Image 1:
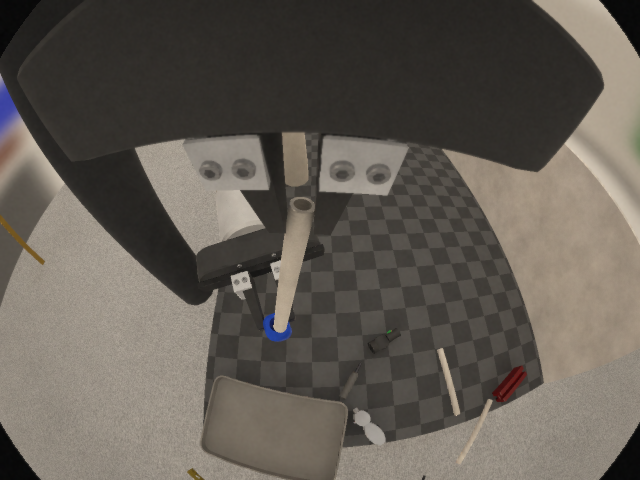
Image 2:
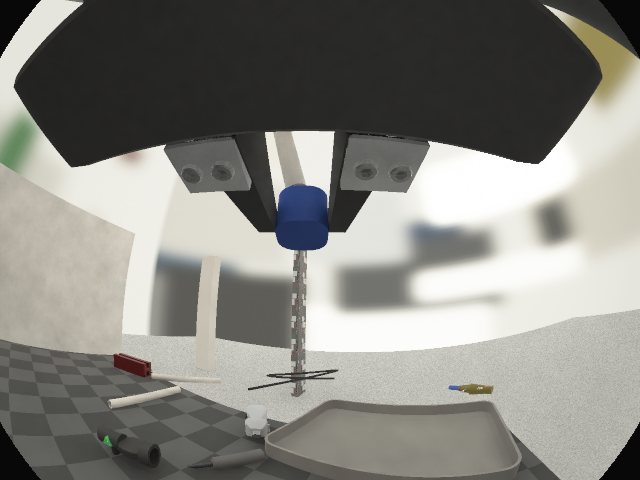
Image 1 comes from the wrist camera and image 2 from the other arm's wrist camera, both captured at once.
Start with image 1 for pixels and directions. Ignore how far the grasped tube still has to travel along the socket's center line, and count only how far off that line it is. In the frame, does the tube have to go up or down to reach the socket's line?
It has to go up in the frame.

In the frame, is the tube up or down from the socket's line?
It's down from the line in the frame.

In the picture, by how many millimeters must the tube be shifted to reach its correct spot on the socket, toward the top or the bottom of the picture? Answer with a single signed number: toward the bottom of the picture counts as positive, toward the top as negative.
-2.8 mm

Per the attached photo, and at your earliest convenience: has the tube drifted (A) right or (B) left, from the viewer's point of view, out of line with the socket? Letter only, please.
A

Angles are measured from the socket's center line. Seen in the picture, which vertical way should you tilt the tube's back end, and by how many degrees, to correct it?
Down, 17°

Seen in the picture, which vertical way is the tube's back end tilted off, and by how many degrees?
Up, 17°

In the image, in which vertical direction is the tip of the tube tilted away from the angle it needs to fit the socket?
Down

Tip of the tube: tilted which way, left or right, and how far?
9° to the left
